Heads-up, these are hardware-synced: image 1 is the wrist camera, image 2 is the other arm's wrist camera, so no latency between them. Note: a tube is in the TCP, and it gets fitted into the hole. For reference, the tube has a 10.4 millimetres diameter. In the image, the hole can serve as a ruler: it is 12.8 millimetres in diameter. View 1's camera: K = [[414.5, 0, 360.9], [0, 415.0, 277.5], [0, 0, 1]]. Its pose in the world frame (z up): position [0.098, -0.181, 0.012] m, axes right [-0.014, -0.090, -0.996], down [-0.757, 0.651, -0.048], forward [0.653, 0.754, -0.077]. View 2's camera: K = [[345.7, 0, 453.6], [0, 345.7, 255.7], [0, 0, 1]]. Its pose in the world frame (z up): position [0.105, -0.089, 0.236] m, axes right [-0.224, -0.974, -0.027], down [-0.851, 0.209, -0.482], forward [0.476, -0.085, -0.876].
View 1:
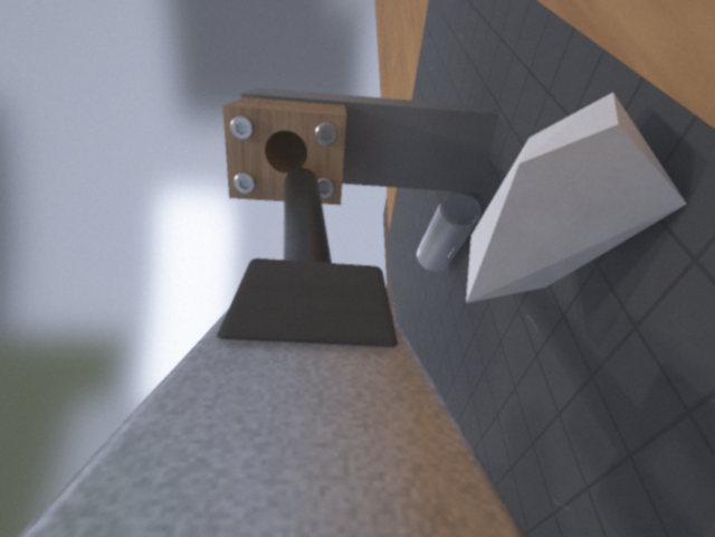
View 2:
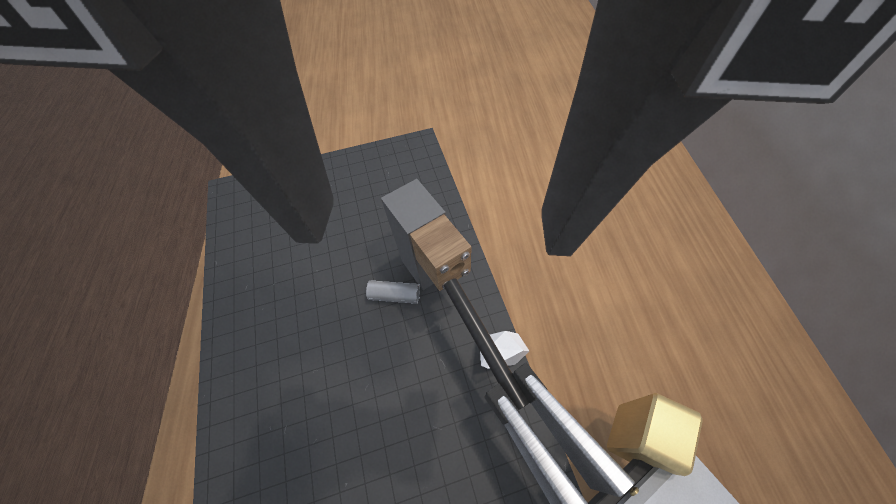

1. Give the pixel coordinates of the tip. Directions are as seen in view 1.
[301, 183]
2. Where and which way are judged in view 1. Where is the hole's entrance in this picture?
[286, 152]
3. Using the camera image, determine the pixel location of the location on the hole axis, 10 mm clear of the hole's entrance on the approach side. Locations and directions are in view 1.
[282, 159]
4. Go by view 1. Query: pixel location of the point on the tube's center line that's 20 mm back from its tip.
[303, 211]
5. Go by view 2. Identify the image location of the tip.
[450, 282]
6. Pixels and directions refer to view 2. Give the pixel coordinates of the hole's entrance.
[456, 268]
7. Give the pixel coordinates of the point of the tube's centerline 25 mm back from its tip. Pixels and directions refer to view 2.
[468, 314]
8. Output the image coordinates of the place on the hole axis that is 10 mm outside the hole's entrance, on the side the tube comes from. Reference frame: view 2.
[465, 279]
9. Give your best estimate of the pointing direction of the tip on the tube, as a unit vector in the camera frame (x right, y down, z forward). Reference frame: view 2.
[-0.48, -0.81, 0.34]
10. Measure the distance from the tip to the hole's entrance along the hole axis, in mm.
3.7 mm
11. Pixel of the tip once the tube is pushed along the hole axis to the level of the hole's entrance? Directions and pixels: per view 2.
[447, 278]
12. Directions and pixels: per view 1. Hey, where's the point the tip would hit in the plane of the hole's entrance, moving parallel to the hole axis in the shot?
[302, 180]
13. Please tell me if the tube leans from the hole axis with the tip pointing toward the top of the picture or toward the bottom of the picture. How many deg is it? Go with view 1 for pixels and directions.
Up, 6 deg
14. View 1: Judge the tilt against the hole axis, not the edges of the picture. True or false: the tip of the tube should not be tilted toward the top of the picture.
True
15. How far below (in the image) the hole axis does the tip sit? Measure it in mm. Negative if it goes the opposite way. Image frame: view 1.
8.7
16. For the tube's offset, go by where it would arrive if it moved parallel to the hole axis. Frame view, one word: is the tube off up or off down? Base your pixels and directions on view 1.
down
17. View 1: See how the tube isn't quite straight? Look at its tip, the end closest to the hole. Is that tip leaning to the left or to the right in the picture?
Left
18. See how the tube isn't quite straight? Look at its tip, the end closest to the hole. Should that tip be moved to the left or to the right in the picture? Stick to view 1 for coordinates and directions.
Right
